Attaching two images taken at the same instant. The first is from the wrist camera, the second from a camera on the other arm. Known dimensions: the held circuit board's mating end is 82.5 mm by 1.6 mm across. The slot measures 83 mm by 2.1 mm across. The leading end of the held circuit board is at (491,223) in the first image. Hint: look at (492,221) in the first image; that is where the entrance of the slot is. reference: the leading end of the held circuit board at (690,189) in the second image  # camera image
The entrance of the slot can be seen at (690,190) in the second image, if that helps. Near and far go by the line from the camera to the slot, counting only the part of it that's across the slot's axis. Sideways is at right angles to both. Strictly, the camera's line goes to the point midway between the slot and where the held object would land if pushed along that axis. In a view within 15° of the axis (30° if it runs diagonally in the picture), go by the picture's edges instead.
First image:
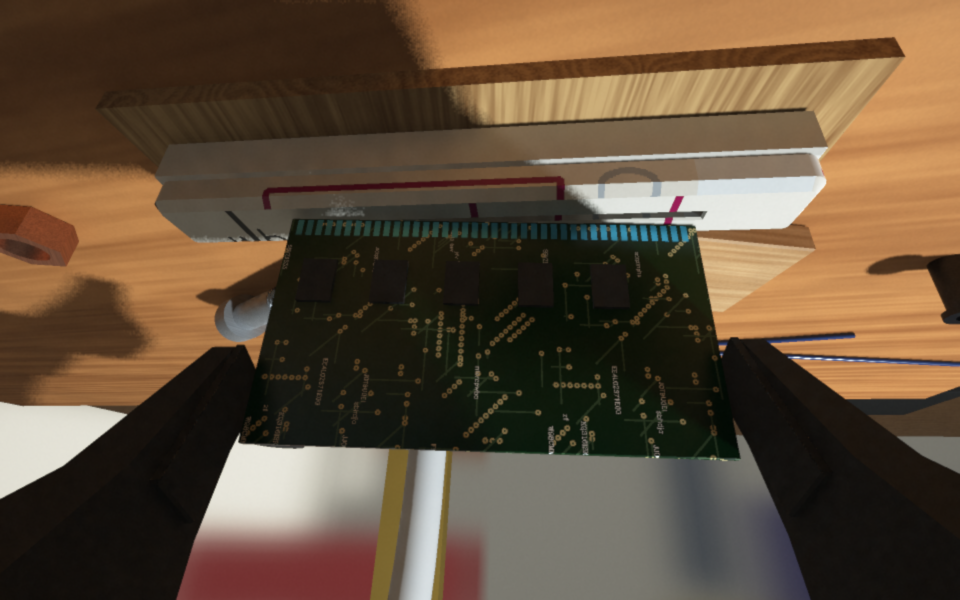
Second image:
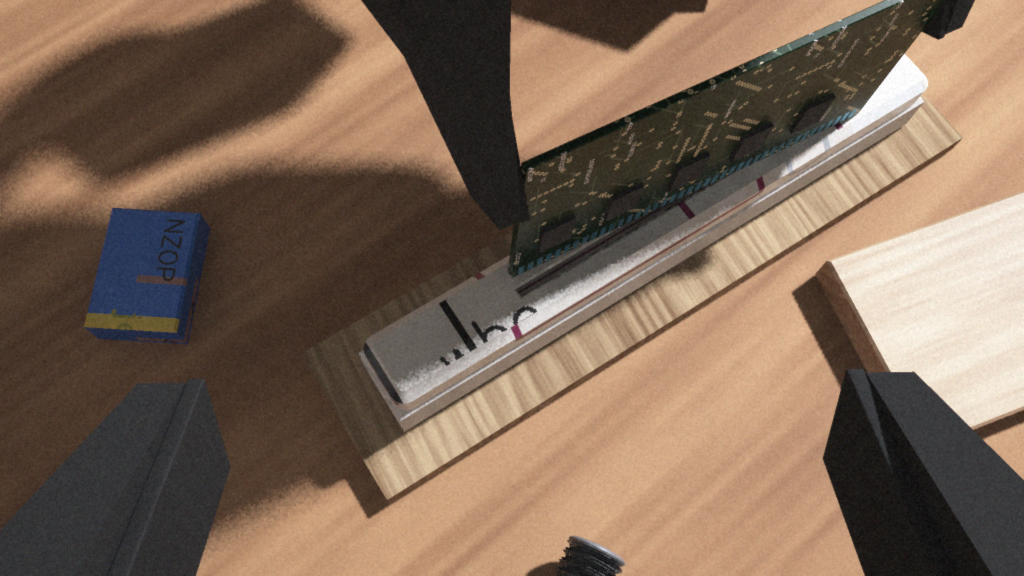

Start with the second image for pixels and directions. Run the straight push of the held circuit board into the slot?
No. Twist the held circuit board 5 deg counterclockwise, as seen from its tail end. Then slide it straight in.
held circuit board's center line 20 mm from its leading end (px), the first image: (488,313)
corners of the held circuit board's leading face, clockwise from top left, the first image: (301,218), (685,224), (682,229), (304,222)
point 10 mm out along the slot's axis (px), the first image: (490,263)
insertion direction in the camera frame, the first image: [0.04, -0.90, 0.43]
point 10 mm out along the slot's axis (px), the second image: (701,166)
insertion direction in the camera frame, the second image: [-0.03, 0.37, 0.93]
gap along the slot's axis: 1 mm
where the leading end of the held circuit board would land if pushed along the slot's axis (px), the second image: (689,190)
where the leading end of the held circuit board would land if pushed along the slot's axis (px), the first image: (491,221)

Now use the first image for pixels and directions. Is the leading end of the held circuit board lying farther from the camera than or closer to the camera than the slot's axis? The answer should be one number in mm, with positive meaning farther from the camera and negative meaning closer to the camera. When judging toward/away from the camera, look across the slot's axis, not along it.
0

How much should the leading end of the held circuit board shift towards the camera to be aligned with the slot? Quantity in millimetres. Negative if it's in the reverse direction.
0
